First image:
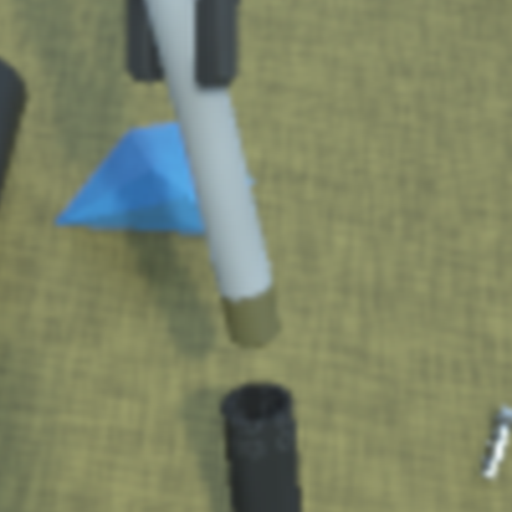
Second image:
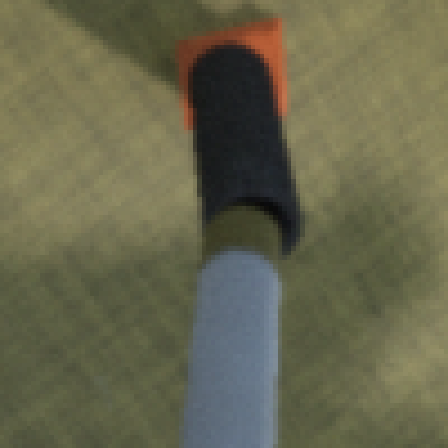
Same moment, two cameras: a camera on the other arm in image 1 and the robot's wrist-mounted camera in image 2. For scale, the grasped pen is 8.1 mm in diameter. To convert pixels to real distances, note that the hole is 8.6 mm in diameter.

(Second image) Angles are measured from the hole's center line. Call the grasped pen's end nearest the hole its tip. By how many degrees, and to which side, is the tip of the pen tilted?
6° to the right
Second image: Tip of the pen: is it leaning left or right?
Right.
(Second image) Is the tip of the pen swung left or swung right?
It's swung right.
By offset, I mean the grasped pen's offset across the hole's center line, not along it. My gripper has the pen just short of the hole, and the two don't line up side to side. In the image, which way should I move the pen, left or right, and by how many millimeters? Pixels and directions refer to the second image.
Right, 1.2 mm
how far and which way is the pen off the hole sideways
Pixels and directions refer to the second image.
1.2 mm left
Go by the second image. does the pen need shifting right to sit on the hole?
yes
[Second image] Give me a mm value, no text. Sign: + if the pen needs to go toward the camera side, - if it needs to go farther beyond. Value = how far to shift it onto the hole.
-4.5
